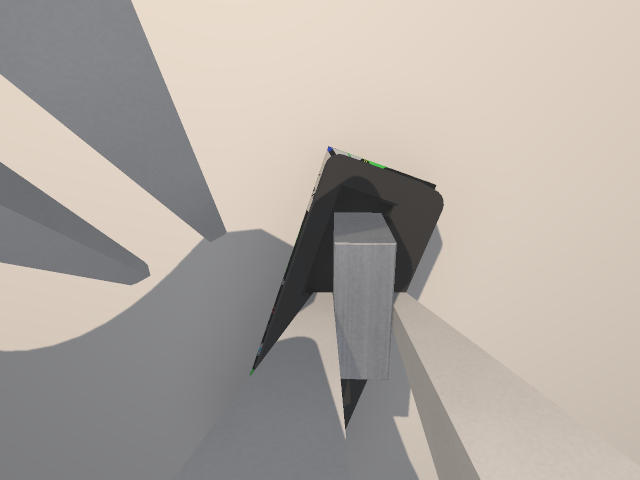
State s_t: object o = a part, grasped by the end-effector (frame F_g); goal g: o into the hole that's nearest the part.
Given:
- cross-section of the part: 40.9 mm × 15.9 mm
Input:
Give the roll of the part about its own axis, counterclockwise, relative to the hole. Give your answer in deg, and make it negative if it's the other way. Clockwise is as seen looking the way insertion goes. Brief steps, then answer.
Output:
Across its leading end, its midline runs from [333, 268] to [378, 269]
Matched to the hole, that would run from [334, 261] to [376, 275]
So it's rolled about 19° counterclockwise
Answer: +19
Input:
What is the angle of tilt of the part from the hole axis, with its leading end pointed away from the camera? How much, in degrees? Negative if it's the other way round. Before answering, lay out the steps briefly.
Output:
If it were straight, the part would be seen about 21° from end-on
It's seen about 22° from end-on
Its tail end leans 22 - 21 = 1° away from the camera, so its leading end points towards the camera
Answer: -1
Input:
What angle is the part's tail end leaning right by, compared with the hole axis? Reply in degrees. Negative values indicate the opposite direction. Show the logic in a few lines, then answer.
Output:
Leading end at [355, 268]
30 mm back along its center line: [361, 308]
If it were straight, that would be at [365, 306]
The difference has a component of 3.9 px left
At about 3.58 px/mm, that's 3.9 / 3.58 = 1.1 mm
Its tail end leans asin(1.1 / 30) = 2° that way, so its leading end points right
Answer: -2
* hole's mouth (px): [348, 251]
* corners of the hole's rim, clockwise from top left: [343, 188], [394, 206], [352, 309], [304, 294]
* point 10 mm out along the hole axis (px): [350, 259]
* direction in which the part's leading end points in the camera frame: [0.03, -0.30, 0.95]
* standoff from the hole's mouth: 18.9 mm
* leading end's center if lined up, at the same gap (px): [352, 268]
